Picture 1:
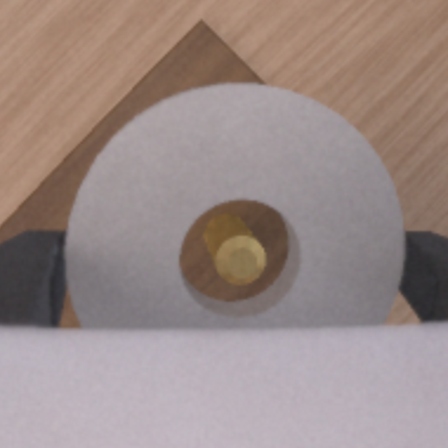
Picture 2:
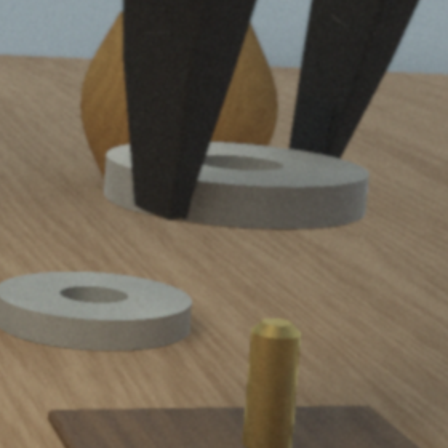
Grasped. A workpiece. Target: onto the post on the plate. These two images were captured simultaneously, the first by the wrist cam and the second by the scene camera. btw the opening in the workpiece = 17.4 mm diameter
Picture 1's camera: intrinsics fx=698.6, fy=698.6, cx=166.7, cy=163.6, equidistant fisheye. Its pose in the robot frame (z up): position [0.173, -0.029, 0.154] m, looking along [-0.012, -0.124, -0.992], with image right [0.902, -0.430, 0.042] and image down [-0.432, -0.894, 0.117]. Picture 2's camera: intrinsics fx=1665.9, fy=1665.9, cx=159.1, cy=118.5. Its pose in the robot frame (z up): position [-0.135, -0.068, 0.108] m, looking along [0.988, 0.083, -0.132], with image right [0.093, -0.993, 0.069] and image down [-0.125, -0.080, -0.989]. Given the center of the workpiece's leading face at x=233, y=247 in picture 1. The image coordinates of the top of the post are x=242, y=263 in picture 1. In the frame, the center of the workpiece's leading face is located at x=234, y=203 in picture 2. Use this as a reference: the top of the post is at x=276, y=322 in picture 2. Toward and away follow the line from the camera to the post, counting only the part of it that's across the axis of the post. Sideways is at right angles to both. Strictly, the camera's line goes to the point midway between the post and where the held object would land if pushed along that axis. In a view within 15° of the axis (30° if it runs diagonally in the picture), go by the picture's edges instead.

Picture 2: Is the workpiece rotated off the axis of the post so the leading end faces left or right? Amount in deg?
0°

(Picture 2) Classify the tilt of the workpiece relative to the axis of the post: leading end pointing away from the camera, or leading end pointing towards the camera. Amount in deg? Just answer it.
0°

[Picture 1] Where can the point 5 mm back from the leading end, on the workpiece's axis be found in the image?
x=237, y=255

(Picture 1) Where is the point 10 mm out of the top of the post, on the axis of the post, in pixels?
x=250, y=277

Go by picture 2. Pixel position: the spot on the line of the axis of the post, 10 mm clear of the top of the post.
x=281, y=270

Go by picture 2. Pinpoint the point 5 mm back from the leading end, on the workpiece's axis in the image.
x=236, y=177

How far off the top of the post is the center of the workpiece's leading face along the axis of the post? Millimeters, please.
22.4 mm

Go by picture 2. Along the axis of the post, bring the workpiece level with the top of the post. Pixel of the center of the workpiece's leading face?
x=225, y=318

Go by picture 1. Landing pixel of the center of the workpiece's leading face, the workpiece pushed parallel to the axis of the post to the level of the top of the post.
x=216, y=218
